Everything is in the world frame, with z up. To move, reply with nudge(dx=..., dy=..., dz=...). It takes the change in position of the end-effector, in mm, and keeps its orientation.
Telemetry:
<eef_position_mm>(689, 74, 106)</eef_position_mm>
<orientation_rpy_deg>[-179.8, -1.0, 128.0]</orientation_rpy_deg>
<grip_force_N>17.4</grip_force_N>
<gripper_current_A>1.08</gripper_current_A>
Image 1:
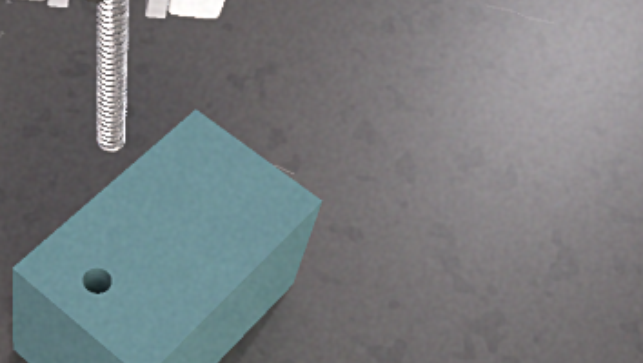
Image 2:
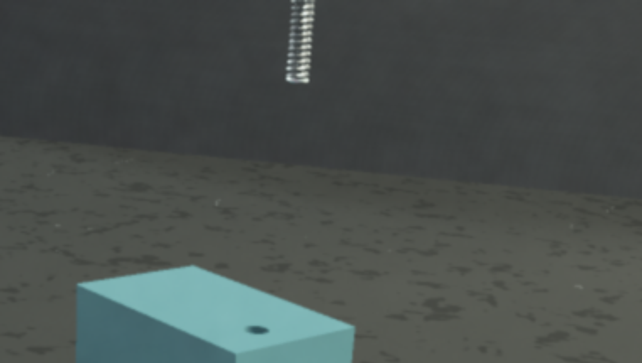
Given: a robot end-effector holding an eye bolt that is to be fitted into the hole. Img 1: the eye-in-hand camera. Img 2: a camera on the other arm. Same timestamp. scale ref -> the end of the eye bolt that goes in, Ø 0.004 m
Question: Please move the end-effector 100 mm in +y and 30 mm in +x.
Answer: nudge(dx=30, dy=100, dz=0)
